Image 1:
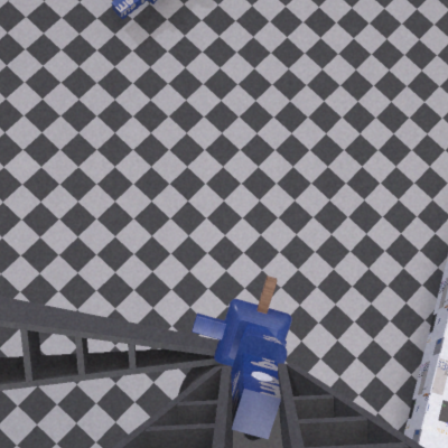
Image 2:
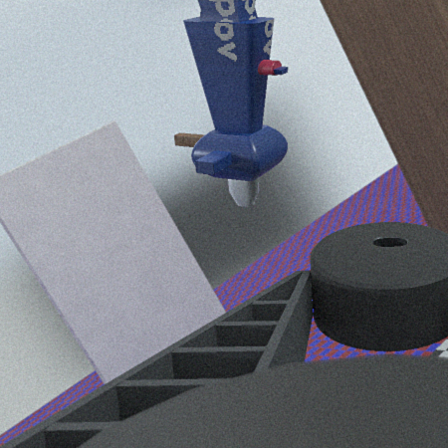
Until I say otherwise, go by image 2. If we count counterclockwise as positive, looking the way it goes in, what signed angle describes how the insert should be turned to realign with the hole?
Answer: 19°

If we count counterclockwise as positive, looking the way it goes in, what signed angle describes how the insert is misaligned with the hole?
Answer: -19°

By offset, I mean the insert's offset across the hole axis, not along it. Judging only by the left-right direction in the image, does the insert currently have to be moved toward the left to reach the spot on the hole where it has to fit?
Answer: No

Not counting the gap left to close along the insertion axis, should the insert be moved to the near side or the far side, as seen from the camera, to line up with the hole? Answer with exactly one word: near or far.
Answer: near

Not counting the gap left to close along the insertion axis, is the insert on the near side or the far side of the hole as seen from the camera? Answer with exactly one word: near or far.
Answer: far

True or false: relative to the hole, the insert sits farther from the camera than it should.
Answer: True

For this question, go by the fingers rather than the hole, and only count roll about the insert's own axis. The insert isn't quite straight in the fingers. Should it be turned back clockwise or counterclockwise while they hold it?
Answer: It should be turned back counterclockwise, 19 degrees.

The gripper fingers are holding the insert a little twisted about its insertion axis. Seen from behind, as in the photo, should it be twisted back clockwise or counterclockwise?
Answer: Counterclockwise

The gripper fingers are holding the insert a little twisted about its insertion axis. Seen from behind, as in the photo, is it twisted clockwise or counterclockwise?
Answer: Clockwise
